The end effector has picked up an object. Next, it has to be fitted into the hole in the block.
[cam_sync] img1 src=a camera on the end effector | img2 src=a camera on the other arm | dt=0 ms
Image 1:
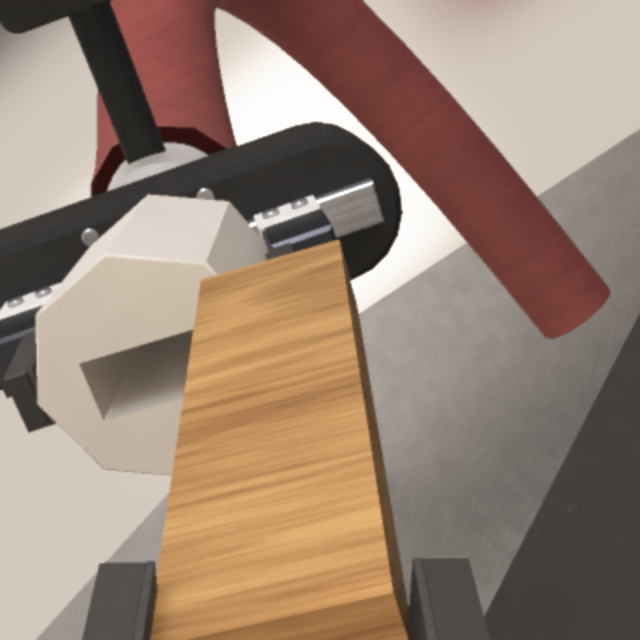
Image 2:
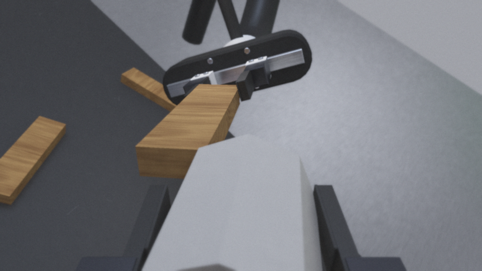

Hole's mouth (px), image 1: (154, 374)
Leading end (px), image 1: (279, 290)
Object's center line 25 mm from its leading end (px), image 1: (280, 347)
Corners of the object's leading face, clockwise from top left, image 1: (200, 279), (339, 239), (356, 300), (222, 338)
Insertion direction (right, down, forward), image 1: [0.05, -0.43, 0.90]
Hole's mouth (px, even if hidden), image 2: (247, 191)
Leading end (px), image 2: (171, 163)
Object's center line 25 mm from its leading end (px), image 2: (188, 138)
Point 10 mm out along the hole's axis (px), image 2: (249, 176)
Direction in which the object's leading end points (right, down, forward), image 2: [-0.13, 0.39, -0.91]
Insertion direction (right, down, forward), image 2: [-0.13, 0.50, -0.85]
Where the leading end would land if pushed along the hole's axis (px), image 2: (170, 165)
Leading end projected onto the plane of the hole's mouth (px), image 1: (279, 288)

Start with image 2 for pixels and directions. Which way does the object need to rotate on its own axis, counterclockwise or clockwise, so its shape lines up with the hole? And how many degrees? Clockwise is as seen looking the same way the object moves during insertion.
1° counterclockwise

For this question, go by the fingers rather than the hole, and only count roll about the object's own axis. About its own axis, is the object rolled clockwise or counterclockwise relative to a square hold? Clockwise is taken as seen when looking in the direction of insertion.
Counterclockwise

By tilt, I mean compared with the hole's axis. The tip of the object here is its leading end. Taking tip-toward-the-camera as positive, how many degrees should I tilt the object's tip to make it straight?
-7 degrees

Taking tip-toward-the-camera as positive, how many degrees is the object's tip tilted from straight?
7 degrees

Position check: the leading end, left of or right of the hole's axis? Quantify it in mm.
32.4 mm left

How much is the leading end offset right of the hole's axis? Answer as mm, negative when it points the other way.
-32.4

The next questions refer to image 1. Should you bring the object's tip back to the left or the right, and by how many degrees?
The right, 4°

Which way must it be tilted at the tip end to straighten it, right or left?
right

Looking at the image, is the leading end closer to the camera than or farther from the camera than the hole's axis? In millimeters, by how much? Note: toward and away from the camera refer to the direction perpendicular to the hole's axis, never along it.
25.7 mm closer

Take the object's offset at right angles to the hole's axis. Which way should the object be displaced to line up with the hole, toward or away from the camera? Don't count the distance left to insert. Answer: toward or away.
away
